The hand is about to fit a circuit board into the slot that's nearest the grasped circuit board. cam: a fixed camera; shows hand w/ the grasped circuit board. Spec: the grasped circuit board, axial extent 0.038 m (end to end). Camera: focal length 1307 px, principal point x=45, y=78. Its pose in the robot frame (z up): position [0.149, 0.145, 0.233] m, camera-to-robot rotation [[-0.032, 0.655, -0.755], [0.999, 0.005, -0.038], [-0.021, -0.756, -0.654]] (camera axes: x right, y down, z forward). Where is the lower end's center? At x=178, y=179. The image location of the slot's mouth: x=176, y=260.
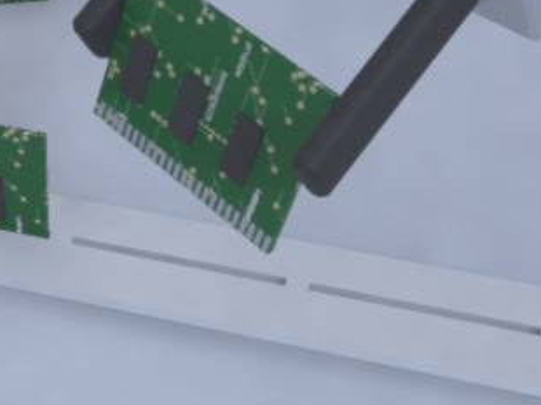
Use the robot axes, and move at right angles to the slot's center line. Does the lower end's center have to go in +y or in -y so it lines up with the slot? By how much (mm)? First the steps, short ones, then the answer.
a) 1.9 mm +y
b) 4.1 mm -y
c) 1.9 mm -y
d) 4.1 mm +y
Move right ≈ 0.8 mm, along [0.09, 1.00, 0.00]
Move away from the camera ≈ 12.7 mm, along [-1.00, 0.09, 0.00]
y: 0.8 × 1.0 + 12.7 × 0.09 = 1.9 mm
So: a
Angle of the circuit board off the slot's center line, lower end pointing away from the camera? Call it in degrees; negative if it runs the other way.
-8
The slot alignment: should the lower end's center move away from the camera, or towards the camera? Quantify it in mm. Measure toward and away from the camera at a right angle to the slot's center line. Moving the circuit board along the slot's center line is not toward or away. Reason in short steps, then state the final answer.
Lower end at x=178, y=179, slot at x=176, y=260
Gap along the axis ≈ 38.8 mm
Pushed straight in, it lands at x=170, y=303
Its miss has a component of 43.5 px towards the camera
Scale that way ≈ 3.43 px/mm
Offset = 43.5 / 3.43 = 12.7 mm
So: 12.7 mm away
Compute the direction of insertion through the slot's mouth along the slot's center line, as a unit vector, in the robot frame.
[0.00, 0.00, -1.00]
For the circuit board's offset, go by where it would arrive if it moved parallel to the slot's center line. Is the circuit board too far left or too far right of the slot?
left
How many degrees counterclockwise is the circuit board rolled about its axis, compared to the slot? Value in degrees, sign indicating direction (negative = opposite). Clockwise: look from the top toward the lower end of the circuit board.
-32
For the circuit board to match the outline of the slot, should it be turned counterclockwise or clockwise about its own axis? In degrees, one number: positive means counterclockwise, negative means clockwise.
32
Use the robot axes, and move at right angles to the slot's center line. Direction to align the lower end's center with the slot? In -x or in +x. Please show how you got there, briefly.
Move right ≈ 0.8 mm, along [0.09, 1.00, 0.00]
Move away from the camera ≈ 12.7 mm, along [-1.00, 0.09, 0.00]
x: 0.8 × 0.09 + 12.7 × -1.0 = -12.6 mm
So: -x
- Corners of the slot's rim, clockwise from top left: x=72, y=236, x=286, y=278, x=285, y=285, x=69, y=243
